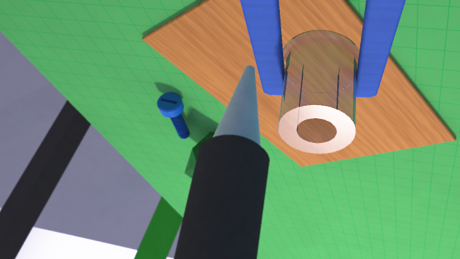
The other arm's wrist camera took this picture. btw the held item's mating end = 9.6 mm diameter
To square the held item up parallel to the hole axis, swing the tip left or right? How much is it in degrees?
0 degrees

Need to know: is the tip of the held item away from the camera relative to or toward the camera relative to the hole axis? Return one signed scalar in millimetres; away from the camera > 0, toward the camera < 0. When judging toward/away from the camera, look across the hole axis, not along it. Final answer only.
-20.9
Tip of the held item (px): [250, 68]
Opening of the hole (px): [316, 131]
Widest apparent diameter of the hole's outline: 40 px
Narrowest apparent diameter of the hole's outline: 25 px
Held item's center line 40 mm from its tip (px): [217, 249]
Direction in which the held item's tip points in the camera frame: [0.05, -0.85, 0.53]
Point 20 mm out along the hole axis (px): [311, 201]
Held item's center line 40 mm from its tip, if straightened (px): [217, 249]
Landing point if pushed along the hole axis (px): [251, 59]
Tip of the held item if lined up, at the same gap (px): [316, 139]
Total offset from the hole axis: 26.5 mm
